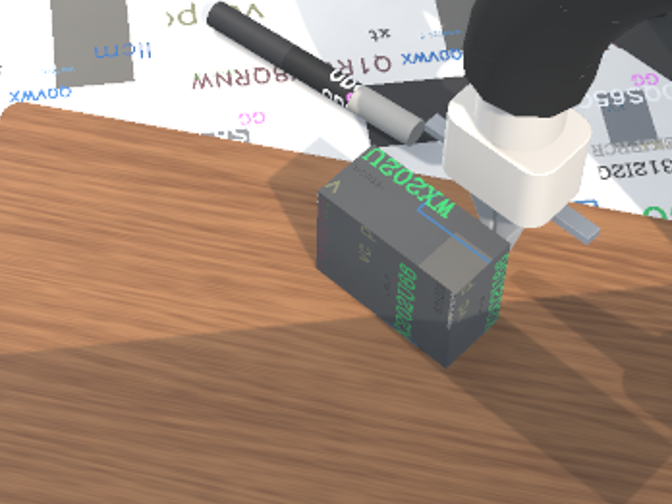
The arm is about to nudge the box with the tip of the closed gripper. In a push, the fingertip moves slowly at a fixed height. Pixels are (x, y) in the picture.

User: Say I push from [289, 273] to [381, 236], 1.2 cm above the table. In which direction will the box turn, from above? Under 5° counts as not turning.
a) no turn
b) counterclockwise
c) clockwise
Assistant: c

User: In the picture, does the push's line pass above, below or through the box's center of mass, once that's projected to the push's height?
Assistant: Above it

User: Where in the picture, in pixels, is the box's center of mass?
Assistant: [409, 256]

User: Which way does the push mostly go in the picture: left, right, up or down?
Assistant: right
